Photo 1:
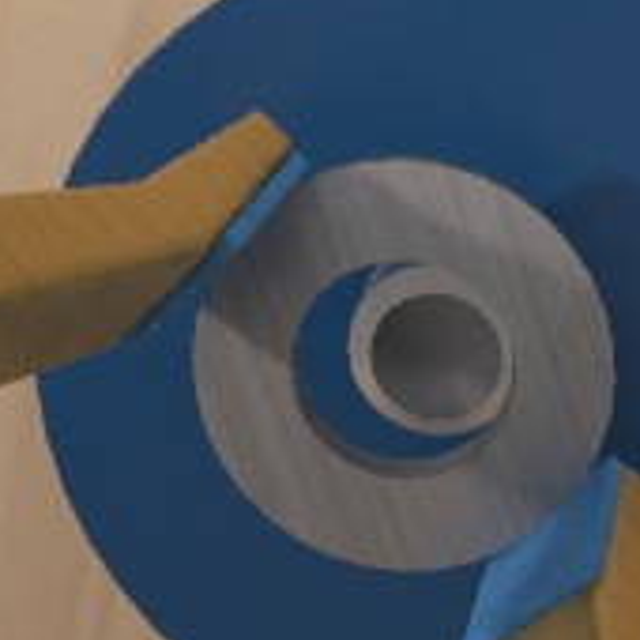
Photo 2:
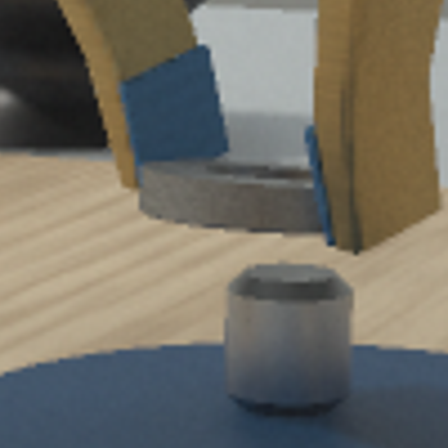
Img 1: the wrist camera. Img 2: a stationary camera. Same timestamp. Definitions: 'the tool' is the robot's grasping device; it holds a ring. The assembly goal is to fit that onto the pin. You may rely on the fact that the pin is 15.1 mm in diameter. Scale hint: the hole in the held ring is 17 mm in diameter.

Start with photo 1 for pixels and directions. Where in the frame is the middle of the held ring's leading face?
[405, 356]

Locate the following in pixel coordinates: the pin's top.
[436, 357]

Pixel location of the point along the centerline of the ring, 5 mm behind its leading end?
[403, 370]

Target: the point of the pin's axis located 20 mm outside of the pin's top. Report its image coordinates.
[422, 437]

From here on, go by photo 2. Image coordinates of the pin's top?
[289, 272]

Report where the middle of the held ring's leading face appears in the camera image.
[273, 219]

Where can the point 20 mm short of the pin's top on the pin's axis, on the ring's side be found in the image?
[292, 104]

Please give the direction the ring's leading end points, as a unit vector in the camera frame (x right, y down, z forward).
[-0.06, 1.00, 0.06]

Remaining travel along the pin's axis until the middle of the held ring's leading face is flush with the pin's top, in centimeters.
0.60 cm

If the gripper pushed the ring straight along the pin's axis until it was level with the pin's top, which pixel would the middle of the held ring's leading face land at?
[272, 268]

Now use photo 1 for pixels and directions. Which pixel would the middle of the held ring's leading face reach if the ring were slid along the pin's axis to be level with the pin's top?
[410, 336]

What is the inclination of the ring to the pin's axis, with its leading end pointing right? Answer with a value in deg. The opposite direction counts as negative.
-1

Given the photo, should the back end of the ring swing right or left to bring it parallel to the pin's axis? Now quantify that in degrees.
left, 1°

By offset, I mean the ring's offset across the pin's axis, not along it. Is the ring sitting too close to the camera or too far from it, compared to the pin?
Too close

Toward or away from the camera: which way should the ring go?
Away from the camera

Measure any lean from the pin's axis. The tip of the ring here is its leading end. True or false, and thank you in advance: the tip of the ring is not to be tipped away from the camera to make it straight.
True

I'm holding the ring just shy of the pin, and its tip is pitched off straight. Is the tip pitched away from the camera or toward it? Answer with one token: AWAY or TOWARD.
AWAY
